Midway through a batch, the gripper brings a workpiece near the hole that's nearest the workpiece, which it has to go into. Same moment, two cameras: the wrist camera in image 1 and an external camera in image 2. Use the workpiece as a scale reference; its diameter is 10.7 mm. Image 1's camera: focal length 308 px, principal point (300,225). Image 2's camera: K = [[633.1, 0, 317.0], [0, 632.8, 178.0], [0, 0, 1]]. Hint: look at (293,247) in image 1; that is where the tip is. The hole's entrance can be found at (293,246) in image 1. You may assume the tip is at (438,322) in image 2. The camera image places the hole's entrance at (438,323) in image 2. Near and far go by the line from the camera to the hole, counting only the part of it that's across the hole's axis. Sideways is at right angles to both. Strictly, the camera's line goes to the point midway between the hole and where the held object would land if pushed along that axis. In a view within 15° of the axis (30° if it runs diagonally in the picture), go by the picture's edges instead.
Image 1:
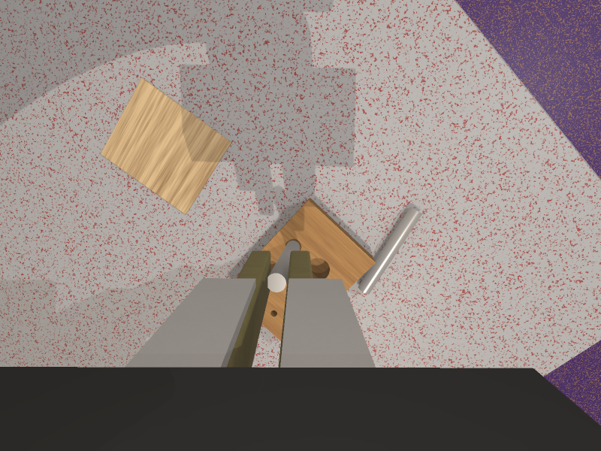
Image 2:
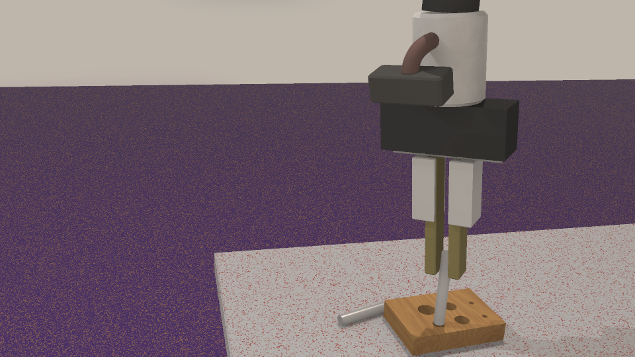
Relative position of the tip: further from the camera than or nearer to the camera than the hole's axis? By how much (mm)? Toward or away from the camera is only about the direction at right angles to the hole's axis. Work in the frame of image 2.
0.0 mm

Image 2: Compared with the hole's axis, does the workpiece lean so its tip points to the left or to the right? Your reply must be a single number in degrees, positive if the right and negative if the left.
0.0

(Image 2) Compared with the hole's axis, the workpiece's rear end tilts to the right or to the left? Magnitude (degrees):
0.0 degrees
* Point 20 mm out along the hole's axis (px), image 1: (290,253)
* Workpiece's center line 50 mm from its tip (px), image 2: (444,278)
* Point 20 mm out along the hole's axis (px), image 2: (440,306)
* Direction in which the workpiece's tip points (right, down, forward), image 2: [-0.04, 0.94, 0.35]
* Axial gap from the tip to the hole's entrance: 1.4 mm
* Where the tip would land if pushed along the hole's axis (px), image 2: (438,323)
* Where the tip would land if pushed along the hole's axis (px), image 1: (293,246)
